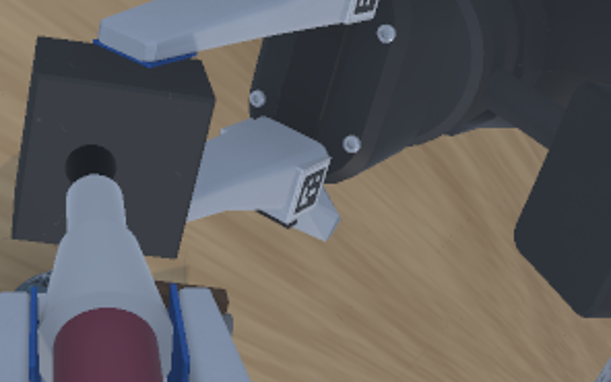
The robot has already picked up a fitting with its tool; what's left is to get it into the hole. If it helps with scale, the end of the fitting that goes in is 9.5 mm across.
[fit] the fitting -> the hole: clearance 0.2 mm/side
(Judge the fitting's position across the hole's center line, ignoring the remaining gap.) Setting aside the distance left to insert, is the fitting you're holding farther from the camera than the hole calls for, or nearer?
Nearer
